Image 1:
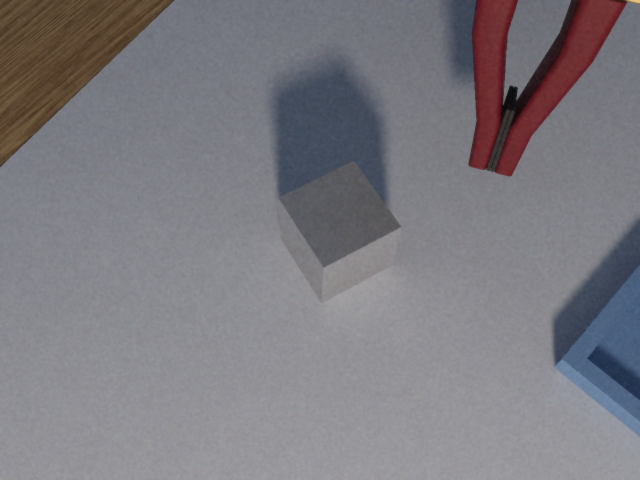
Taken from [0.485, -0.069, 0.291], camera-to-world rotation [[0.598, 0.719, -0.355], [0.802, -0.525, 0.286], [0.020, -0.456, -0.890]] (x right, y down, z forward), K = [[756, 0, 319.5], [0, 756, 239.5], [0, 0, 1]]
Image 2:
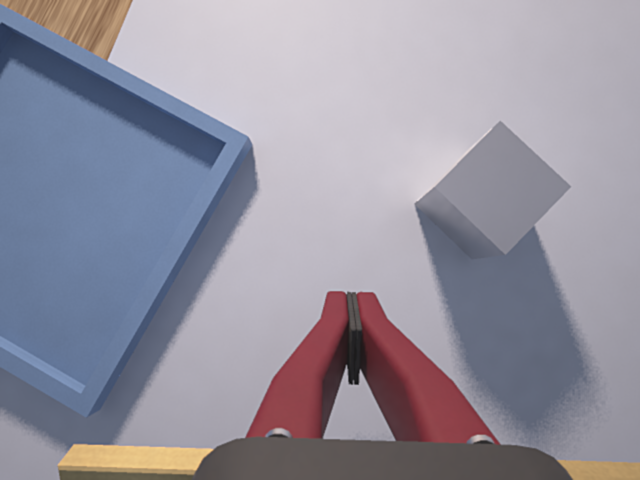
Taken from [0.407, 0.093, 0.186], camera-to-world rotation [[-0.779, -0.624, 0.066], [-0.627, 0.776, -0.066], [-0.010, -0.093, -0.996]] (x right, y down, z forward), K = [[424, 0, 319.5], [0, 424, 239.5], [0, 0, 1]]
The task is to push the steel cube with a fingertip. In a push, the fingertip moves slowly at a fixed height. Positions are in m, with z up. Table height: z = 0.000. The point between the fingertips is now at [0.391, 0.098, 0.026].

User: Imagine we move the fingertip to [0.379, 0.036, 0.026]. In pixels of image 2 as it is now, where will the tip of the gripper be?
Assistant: [475, 207]

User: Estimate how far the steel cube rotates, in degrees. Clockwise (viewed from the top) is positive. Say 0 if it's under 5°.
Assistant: 0
